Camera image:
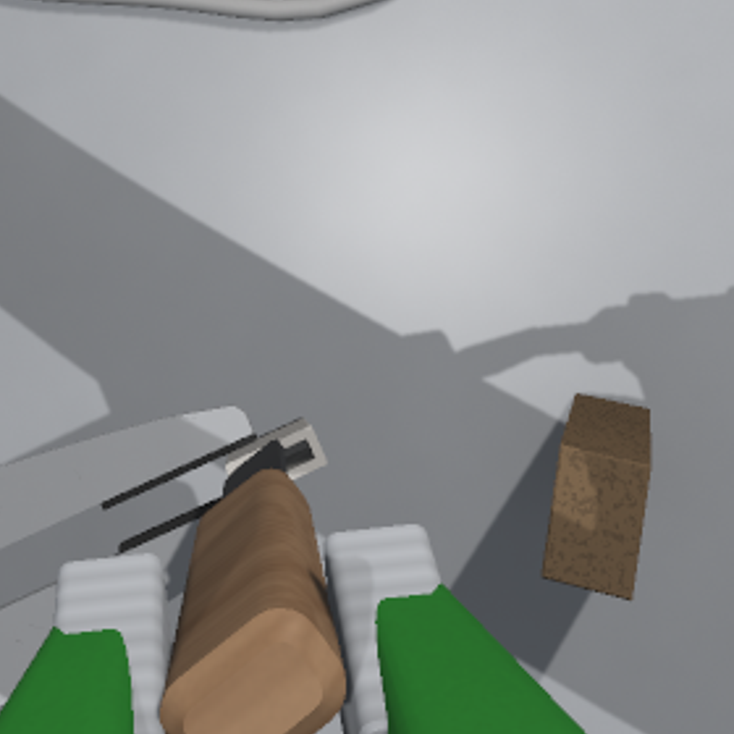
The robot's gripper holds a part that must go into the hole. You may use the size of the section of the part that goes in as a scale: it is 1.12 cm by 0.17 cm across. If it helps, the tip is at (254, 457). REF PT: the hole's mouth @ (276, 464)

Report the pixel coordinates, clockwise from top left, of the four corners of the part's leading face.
(234, 469), (270, 441), (273, 445), (237, 473)

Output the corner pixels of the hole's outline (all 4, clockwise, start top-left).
(236, 470), (306, 438), (315, 458), (245, 490)

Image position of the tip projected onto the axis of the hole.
(276, 464)

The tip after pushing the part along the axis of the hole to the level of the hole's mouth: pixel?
(254, 457)

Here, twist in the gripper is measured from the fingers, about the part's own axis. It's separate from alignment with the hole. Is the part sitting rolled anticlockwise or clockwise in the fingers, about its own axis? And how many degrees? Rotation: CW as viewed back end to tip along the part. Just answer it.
31 degrees anticlockwise

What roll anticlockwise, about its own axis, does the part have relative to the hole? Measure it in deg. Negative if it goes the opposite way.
14

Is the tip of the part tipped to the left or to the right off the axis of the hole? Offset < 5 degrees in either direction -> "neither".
neither

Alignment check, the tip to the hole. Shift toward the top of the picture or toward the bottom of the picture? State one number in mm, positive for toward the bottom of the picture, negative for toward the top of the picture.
1.2

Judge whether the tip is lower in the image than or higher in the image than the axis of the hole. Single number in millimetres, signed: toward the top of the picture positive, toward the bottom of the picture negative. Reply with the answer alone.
1.2

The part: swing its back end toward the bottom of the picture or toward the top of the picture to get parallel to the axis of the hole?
Up

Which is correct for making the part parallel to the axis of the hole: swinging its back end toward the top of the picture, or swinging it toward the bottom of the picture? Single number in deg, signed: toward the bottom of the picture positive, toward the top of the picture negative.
-5
